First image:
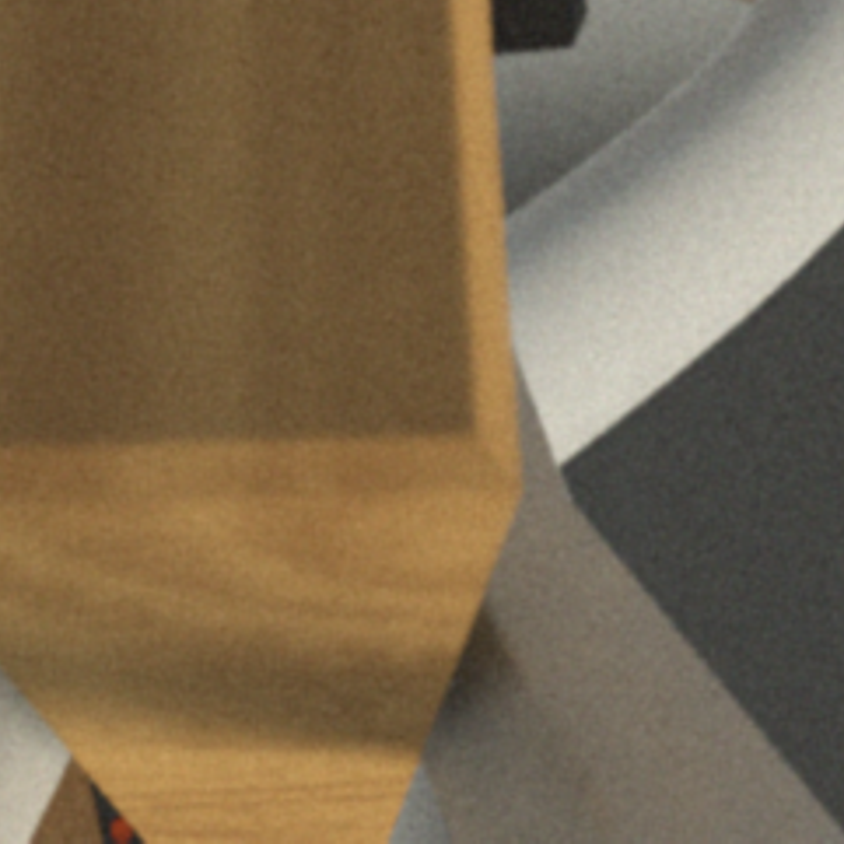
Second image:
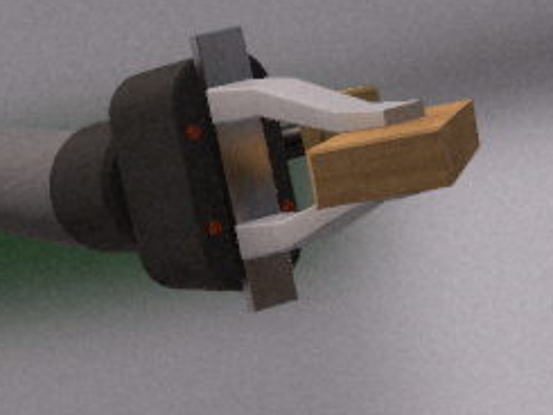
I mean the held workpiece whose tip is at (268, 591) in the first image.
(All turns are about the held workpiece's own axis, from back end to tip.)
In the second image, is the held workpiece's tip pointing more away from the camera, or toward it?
Toward
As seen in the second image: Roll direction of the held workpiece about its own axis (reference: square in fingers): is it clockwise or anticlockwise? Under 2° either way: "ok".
ok
